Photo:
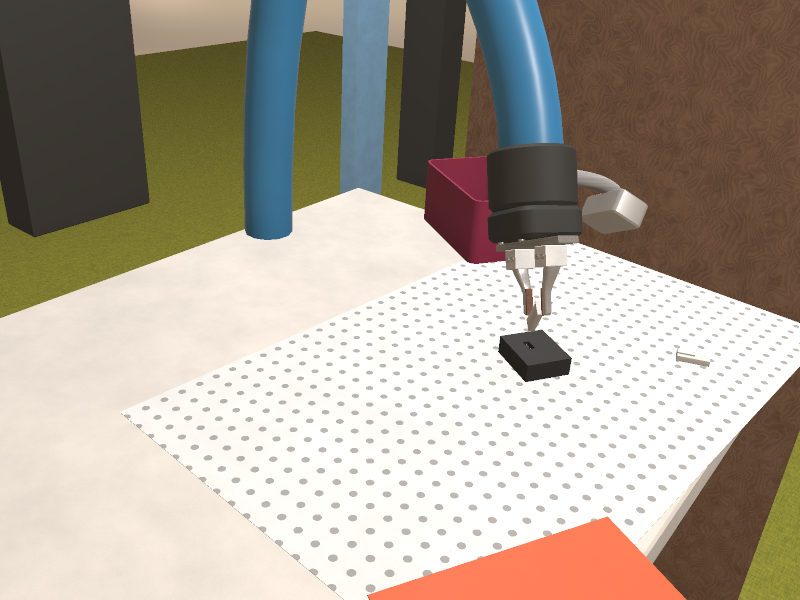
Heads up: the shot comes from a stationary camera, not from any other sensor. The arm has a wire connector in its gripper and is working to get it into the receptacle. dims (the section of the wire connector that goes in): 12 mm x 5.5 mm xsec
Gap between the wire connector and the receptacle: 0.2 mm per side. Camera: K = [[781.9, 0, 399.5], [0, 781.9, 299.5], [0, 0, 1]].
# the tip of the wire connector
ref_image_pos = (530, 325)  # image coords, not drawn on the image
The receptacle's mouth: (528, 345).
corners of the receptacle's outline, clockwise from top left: (522, 342), (528, 341), (535, 348), (529, 349)
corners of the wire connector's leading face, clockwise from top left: (526, 319), (532, 319), (534, 331), (528, 331)
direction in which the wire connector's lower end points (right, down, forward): [-0.14, 0.55, 0.82]
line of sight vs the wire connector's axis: 36°
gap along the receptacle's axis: 20.8 mm
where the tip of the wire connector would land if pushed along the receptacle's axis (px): (527, 346)

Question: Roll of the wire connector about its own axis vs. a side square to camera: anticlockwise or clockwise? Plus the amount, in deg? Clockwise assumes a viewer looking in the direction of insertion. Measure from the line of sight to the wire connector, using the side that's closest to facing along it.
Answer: Can't tell exactly from this view: somewhere between 14° anticlockwise and 48° anticlockwise. I'd look again from closer, or from another side.

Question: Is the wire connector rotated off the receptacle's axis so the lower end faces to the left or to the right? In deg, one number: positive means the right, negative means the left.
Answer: -11

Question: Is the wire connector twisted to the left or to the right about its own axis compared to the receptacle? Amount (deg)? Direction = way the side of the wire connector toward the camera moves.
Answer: Unclear from this view: somewhere between 27° left and 6° right. I'd look again from closer, or from another side.

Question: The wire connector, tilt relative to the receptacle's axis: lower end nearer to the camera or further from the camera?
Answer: further

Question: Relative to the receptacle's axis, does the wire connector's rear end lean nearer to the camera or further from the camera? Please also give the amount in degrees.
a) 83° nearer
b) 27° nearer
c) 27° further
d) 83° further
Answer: b

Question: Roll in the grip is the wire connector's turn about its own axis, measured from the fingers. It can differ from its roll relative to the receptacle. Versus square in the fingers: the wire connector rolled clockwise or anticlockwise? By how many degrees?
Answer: Unclear from this view: probably between 38° clockwise and 5° clockwise. A closer look or another angle would help.
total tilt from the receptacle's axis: 29°
